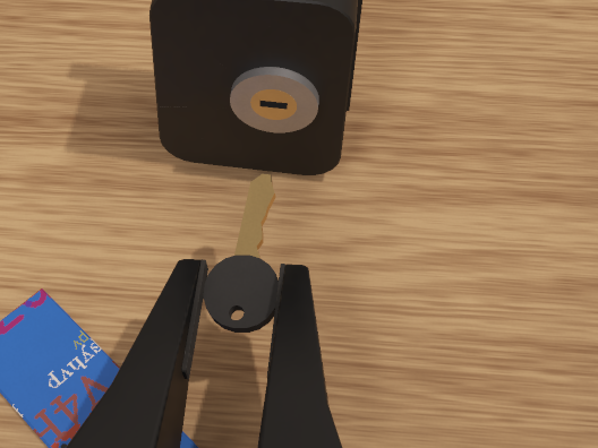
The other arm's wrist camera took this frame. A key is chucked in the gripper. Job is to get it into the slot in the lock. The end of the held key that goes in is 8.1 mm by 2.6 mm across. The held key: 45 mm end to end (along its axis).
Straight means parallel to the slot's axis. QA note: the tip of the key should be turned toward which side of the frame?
Left

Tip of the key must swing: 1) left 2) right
1

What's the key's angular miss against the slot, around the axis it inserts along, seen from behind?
8 degrees counterclockwise

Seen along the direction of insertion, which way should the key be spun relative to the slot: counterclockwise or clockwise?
It should be spun clockwise.

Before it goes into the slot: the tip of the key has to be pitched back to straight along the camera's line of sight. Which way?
Away from the lens

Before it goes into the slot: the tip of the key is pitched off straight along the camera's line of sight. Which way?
Toward the lens

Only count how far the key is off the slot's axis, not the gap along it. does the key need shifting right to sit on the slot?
no

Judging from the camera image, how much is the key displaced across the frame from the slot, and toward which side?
1 mm toward the right
